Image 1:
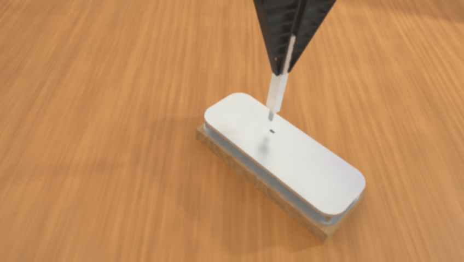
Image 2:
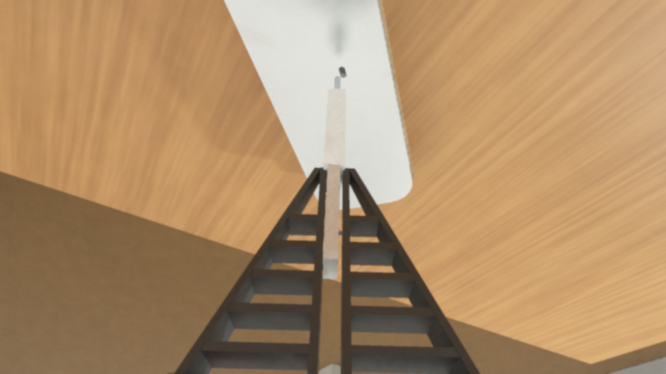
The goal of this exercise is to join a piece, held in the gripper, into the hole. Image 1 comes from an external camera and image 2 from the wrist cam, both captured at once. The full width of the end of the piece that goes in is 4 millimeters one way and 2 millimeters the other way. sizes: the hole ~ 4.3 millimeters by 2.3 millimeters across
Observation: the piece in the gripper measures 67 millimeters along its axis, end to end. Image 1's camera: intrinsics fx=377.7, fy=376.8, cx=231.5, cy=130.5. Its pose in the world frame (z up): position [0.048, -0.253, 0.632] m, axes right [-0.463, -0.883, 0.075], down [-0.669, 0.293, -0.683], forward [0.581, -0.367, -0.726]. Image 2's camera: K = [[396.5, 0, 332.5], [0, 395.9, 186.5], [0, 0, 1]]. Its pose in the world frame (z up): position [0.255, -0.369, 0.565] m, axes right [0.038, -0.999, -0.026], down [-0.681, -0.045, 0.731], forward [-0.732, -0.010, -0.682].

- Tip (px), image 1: [270, 119]
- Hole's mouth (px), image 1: [272, 131]
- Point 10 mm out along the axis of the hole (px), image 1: [274, 120]
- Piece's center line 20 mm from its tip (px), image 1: [275, 97]
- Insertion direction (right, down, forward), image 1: [-0.07, 0.68, 0.73]
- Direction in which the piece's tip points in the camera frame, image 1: [-0.08, 0.67, 0.73]
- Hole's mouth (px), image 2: [342, 72]
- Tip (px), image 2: [337, 80]
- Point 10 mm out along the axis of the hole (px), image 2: [342, 89]
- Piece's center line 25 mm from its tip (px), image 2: [335, 132]
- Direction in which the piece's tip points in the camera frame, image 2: [0.03, -0.74, 0.67]
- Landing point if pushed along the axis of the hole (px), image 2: [338, 65]
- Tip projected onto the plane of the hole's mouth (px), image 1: [268, 129]
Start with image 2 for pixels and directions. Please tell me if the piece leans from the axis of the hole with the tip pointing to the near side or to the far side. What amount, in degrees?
1° to the near side
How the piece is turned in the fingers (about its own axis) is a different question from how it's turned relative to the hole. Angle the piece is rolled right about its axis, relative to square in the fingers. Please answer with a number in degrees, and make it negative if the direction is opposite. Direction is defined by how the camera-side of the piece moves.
0
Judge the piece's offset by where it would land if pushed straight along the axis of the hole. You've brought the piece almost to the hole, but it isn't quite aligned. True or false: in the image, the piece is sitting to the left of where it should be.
True
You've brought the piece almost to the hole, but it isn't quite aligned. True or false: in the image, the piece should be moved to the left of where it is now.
False
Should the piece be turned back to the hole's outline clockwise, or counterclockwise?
counterclockwise
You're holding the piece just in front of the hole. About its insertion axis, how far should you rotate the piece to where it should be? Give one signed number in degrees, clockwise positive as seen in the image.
-16°
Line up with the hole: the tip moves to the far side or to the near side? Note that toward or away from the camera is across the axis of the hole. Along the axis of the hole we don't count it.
Far side
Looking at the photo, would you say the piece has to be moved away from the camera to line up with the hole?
Yes
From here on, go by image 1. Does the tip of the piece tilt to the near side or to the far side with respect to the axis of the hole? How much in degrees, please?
1° to the far side
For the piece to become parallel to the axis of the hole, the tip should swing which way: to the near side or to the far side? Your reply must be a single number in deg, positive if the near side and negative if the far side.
1
